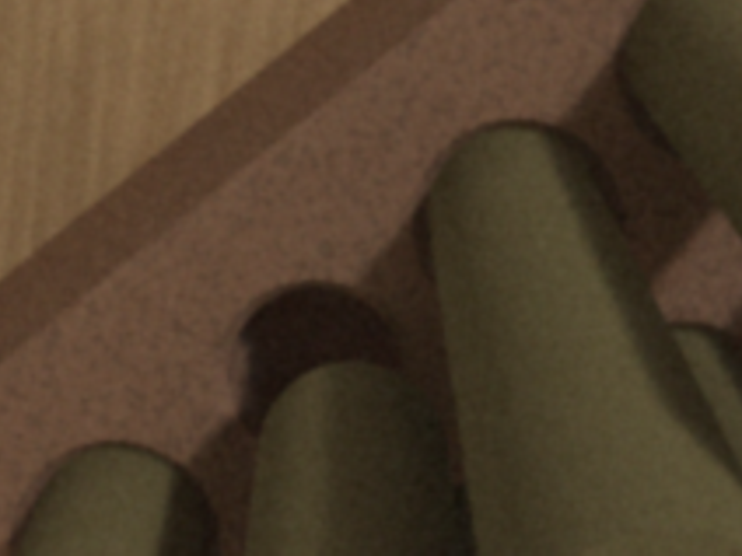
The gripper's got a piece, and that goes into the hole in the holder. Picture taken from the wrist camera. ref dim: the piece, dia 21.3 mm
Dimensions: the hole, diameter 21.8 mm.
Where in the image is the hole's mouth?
(315, 385)
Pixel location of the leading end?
(352, 456)
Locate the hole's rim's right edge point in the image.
(405, 388)
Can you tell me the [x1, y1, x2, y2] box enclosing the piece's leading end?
[258, 362, 447, 550]
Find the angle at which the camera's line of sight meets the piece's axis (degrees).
36°
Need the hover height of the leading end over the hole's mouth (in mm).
10 mm
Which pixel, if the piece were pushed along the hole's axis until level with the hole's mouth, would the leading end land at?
(352, 399)
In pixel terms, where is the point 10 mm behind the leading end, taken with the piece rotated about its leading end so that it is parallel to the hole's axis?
(353, 525)
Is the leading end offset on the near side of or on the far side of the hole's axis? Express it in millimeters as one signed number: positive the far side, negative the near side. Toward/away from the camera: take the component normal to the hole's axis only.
+2
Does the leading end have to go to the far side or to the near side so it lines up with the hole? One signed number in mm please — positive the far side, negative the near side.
-2
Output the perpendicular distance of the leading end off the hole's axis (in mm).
5 mm
